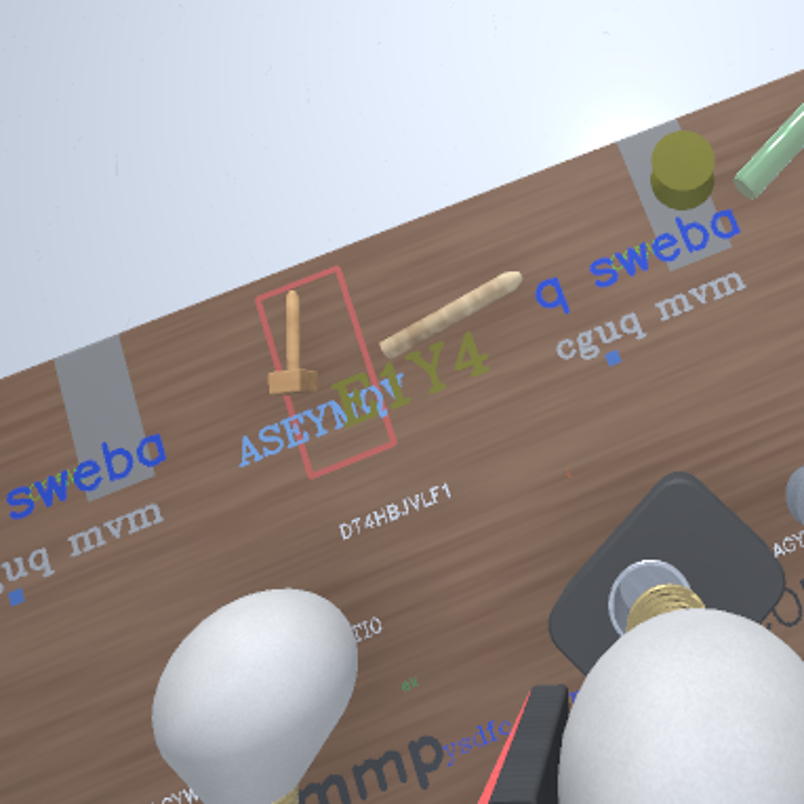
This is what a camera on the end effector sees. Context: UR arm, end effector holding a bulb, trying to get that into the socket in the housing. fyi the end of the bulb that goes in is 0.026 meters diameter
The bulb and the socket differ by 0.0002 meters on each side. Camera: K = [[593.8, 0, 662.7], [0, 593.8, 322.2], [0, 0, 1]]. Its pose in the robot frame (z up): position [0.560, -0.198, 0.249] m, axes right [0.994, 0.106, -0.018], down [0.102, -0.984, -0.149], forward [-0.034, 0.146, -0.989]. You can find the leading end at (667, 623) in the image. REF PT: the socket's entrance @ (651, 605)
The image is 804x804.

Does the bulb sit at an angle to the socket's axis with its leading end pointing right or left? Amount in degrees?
Left, 8°
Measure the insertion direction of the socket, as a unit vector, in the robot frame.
[0.00, 0.00, -1.00]
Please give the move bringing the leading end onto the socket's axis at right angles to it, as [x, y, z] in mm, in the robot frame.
[-5.7, -3.1, 0.0]
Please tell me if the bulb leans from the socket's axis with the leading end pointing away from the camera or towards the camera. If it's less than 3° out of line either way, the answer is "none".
Towards
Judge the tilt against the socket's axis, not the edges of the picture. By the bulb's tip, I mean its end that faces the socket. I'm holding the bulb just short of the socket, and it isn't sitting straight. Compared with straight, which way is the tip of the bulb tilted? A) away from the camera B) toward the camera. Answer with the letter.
B
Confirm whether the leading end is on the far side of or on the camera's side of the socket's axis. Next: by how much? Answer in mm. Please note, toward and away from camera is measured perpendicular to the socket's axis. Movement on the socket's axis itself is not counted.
Camera's side, 3 mm
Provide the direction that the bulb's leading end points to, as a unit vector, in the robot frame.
[-0.14, 0.12, -0.98]
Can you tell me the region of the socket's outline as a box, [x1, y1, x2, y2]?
[613, 565, 688, 645]
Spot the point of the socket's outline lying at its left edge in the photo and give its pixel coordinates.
(613, 601)
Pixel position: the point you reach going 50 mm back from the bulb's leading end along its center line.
(694, 733)
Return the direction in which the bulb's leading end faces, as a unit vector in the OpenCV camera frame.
[-0.11, 0.01, 0.99]
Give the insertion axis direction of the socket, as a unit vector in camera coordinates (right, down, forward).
[0.02, 0.15, 0.99]
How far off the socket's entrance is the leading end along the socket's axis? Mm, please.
26 mm
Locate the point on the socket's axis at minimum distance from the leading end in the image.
(647, 632)
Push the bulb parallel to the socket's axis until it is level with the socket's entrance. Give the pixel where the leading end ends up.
(668, 597)
